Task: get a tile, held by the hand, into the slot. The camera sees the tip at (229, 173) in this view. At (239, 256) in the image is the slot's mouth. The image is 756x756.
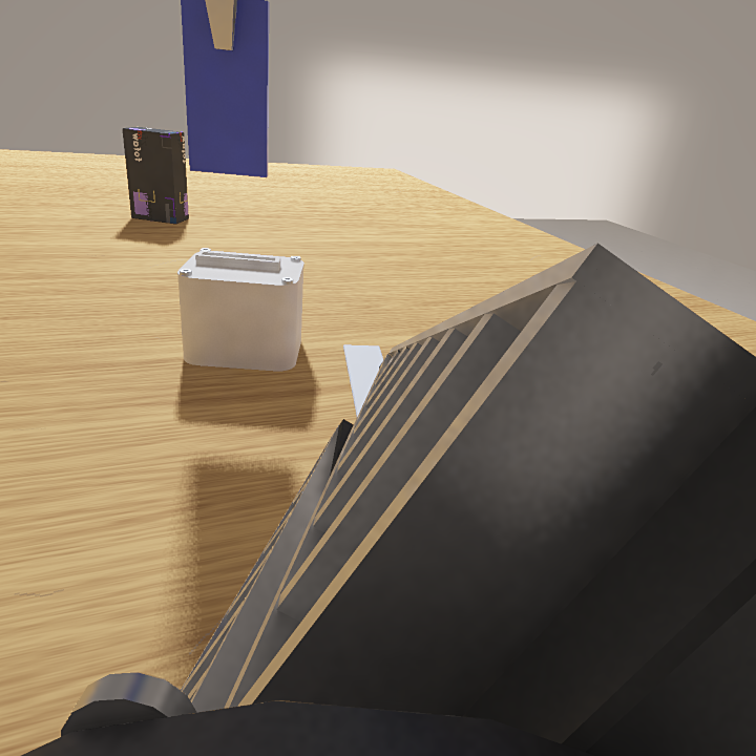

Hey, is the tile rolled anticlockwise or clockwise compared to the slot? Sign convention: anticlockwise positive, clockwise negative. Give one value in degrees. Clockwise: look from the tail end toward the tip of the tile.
1
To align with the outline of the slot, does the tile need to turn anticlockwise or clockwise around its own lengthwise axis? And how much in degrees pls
1° clockwise
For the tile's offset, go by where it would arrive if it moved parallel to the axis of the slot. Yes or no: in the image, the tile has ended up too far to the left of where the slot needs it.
Yes
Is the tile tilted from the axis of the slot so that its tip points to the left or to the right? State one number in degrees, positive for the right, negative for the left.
0
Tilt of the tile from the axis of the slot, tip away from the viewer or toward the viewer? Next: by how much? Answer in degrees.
1° toward
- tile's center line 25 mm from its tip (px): (228, 123)
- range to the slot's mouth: 34.7 cm
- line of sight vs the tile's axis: 82°
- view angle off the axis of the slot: 74°
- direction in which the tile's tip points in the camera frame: [-0.09, 0.89, 0.44]
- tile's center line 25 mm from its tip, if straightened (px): (228, 123)
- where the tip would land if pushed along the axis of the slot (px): (231, 255)
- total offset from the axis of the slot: 4.9 mm
